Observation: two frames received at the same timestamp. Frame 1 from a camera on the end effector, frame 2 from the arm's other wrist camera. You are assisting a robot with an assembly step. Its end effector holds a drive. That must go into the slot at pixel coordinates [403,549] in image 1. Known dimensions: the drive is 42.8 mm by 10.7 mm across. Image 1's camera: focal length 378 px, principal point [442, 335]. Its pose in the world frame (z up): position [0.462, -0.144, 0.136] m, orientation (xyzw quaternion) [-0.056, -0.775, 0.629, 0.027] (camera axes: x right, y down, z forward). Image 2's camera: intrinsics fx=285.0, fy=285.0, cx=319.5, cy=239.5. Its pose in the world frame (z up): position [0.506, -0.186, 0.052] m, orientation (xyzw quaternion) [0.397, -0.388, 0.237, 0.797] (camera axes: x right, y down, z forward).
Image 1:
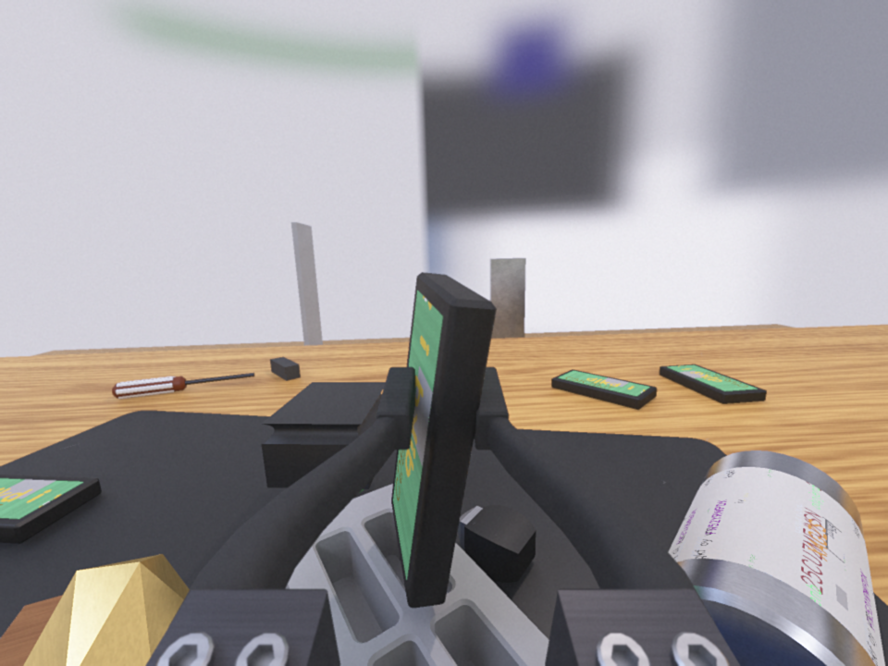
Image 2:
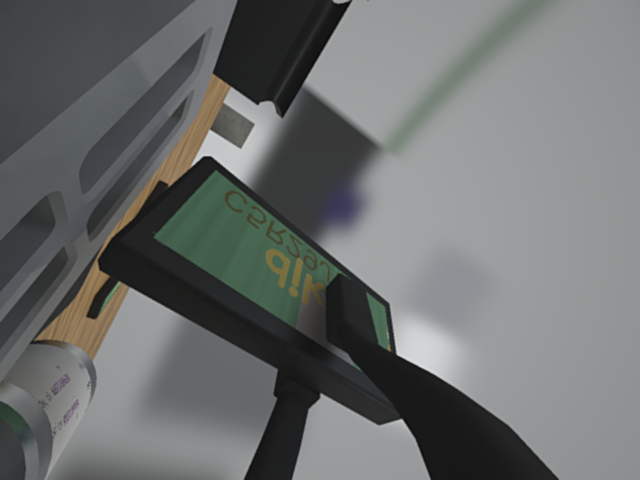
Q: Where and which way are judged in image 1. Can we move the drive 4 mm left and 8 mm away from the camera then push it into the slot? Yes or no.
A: No. Tilt the drive's rear end 9° left and 5° away from the camera, pivoting on its tip. Twist it 19° counterclockwise, as seen from its rear end. Then make that move, and guide it straight in.
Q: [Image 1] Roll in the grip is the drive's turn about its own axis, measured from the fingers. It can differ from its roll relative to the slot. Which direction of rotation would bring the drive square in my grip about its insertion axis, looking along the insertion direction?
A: Clockwise
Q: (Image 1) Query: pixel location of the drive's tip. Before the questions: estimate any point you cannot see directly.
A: [414, 546]
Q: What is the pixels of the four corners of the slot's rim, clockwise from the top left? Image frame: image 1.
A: [361, 520], [391, 508], [455, 585], [419, 607]
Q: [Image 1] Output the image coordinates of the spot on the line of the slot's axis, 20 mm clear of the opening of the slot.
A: [400, 498]
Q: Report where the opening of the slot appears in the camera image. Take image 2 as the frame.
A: [148, 157]
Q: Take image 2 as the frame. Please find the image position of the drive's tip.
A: [161, 197]
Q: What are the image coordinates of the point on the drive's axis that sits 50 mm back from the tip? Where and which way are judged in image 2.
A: [312, 304]
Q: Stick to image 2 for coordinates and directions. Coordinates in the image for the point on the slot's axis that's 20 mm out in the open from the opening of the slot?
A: [224, 198]
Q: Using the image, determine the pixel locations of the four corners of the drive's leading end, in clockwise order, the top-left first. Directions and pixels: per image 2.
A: [111, 237], [203, 155], [190, 173], [96, 260]
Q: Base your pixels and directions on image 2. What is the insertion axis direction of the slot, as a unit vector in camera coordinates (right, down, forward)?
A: [-0.81, -0.45, -0.38]
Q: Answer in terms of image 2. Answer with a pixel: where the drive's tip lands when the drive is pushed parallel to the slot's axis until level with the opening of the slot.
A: [129, 181]
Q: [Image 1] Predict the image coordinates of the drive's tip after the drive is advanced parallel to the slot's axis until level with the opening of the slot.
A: [414, 565]
